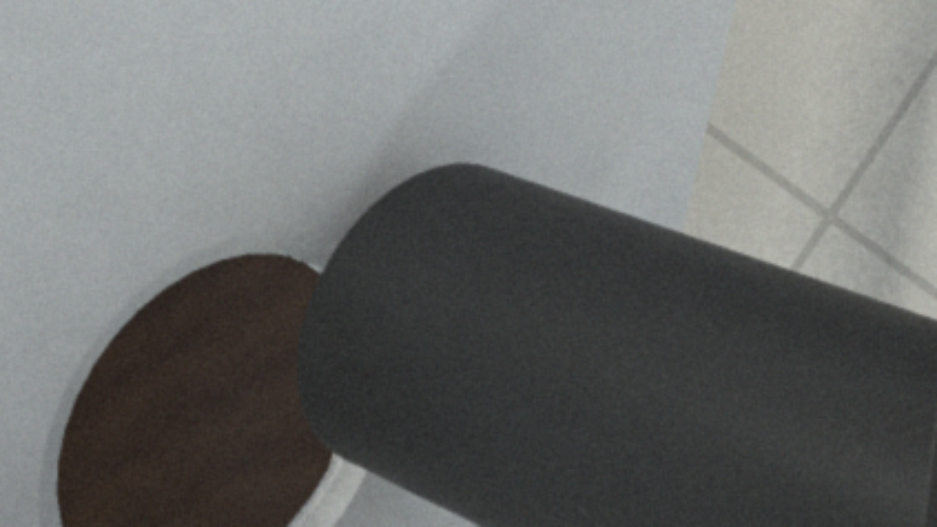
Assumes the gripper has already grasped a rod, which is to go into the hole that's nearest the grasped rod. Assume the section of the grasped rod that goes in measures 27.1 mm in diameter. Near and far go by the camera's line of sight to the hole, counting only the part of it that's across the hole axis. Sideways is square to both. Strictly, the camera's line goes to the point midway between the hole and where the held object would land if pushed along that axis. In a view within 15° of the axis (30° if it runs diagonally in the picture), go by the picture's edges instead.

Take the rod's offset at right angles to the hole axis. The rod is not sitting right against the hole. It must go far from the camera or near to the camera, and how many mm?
Near to the camera, by 11 mm.
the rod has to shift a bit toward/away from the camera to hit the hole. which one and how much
toward, 11 mm
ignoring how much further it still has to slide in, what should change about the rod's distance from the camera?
make it closer
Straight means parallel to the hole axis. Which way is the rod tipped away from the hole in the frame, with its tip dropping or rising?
rising
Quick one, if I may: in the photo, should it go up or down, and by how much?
Down, 14 mm
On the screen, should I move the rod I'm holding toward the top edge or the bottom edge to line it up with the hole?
bottom
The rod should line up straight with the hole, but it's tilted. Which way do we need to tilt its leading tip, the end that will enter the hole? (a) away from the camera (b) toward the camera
a
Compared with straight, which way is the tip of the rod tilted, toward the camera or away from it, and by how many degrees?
Toward the camera, 2°
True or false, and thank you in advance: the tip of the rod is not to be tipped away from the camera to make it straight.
False
